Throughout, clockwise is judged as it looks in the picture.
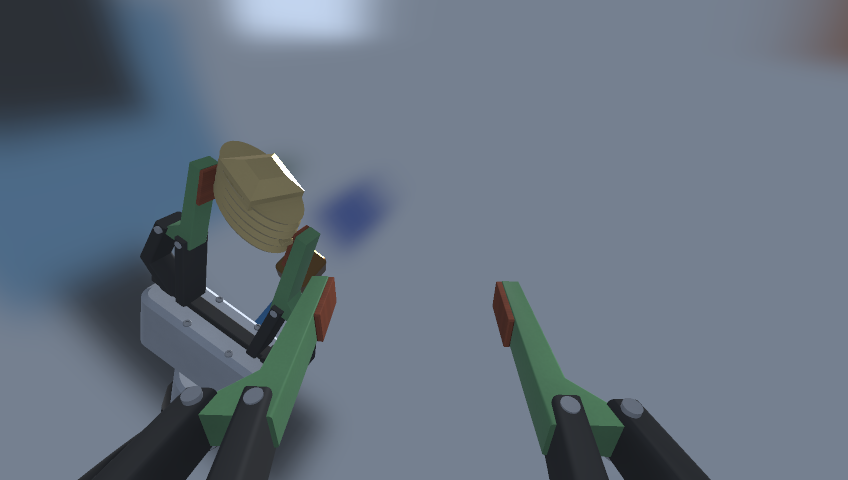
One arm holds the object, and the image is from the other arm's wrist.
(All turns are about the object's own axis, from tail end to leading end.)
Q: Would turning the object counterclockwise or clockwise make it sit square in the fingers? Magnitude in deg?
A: Counterclockwise, 19°
